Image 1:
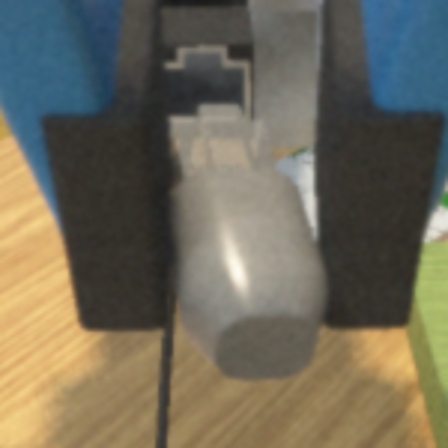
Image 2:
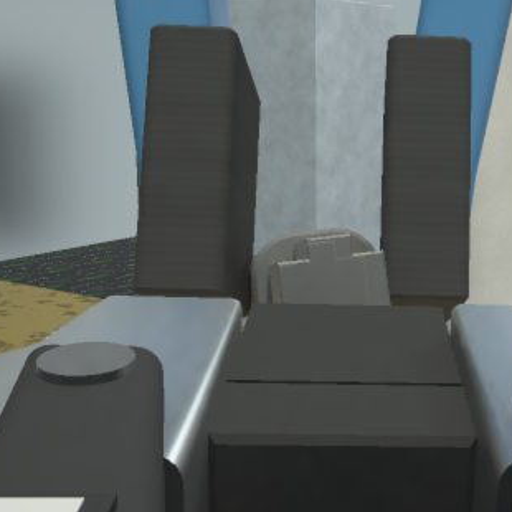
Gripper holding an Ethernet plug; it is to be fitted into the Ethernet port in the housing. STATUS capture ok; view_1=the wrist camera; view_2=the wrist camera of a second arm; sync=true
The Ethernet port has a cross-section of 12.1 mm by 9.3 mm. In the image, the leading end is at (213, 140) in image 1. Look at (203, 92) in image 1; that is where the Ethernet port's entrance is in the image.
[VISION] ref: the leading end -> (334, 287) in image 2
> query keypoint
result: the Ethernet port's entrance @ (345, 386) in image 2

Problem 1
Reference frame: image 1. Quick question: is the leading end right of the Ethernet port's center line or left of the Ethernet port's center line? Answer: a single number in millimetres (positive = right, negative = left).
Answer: 1
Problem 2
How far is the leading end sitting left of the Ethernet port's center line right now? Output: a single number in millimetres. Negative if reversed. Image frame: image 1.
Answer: -1
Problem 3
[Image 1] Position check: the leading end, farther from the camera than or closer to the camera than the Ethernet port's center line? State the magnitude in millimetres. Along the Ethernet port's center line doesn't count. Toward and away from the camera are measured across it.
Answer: 1 mm closer
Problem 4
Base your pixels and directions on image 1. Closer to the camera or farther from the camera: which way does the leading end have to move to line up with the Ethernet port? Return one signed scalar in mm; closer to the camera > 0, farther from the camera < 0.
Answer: -1
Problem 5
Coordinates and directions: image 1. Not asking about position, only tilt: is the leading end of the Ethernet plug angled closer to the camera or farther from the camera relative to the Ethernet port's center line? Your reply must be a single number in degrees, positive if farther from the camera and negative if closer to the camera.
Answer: -17
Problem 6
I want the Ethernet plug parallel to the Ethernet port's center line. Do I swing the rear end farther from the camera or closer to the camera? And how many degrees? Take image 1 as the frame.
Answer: 17° closer
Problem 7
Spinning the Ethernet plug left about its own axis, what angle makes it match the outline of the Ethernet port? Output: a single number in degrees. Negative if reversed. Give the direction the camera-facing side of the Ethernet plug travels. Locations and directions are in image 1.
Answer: 7
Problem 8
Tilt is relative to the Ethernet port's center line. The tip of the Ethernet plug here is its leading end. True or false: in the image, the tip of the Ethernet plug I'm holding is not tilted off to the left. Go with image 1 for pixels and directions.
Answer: False
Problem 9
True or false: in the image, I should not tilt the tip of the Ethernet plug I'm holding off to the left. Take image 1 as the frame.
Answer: True
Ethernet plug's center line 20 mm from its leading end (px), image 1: (239, 241)
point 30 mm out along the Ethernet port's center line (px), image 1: (202, 159)
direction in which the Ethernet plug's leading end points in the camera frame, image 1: [-0.16, -0.72, 0.67]
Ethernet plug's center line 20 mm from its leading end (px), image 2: (315, 287)
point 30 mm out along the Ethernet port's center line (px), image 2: (348, 280)
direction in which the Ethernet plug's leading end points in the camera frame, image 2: [0.22, -0.02, -0.97]
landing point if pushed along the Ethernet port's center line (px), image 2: (328, 377)
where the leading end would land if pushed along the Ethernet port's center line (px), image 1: (213, 86)
